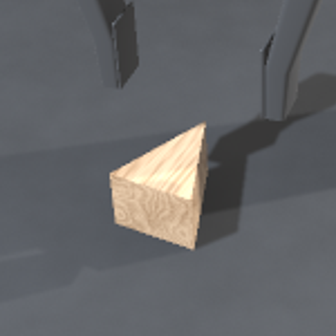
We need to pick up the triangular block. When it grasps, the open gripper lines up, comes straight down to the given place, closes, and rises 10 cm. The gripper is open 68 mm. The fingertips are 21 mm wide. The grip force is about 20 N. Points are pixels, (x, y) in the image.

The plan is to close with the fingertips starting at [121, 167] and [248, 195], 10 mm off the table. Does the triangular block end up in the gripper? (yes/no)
yes
